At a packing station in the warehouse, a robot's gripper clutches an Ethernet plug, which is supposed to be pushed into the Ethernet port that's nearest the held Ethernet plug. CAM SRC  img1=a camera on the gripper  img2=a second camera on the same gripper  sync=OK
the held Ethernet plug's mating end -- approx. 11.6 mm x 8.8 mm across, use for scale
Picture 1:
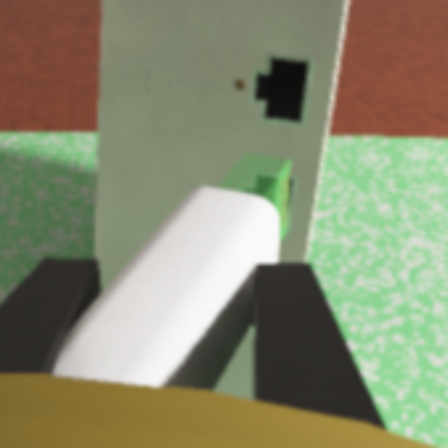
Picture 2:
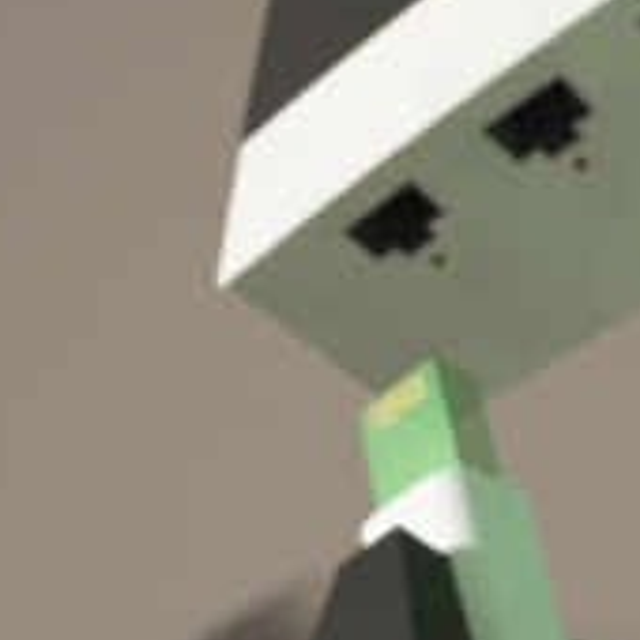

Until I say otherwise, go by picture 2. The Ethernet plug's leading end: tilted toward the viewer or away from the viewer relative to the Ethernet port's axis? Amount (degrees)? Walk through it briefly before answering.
If it were straight, the Ethernet plug would be seen about 45° from end-on
It's seen about 55° from end-on
Its rear end leans 55 - 45 = 10° away from the viewer, so its leading end points toward the viewer
=> 10° toward
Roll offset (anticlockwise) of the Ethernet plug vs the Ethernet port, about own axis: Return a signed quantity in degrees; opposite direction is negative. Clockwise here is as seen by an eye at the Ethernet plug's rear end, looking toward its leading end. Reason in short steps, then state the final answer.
Across its leading end, its midline runs from (381, 420) to (454, 365)
Matched to the Ethernet port, that would run from (378, 419) to (457, 366)
So it's rolled about 5° anticlockwise
=> +5
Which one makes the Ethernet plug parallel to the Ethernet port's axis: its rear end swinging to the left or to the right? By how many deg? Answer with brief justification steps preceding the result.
Leading end at (417, 393)
20 mm back along its center line: (453, 552)
If it were straight, that would be at (418, 536)
The difference has a component of 35.1 px to the right
At about 10.04 px/mm, that's 35.1 / 10.04 = 3.5 mm
Its rear end leans asin(3.5 / 20) = 10° that way, so its leading end points to the left
=> 10° left
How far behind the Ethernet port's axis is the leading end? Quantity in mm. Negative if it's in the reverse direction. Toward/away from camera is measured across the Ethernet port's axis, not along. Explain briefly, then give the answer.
Picture 2: leading end at (417, 393), Ethernet port at (394, 222)
Picture 1: leading end at (267, 191), Ethernet port at (286, 90)
Let g be the gap along the axis, d the offset away from picture 2's camera, and s the offset to the right in picture 2
s ≈ 2.8 mm
In picture 2 it looks 18.6 mm out along the axis: 0.6 g + 0.8 d - 0.01 s = 18.6
In picture 1 it looks 14.9 mm out along the axis: 0.37 g - 0.63 d + 0.68 s = 14.9
Solving: g = 32.8 mm, d = -1.3 mm
=> -1.3
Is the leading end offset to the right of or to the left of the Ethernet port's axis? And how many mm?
2.8 mm right
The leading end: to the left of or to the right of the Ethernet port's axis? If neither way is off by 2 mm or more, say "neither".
right
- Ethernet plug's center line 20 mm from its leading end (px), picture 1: (218, 259)
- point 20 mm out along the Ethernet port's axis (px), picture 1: (280, 136)
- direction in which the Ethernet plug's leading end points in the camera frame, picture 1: [0.32, -0.46, 0.83]
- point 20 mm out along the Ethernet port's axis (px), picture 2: (392, 324)
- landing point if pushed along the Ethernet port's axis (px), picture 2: (416, 212)
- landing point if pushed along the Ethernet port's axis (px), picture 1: (279, 105)
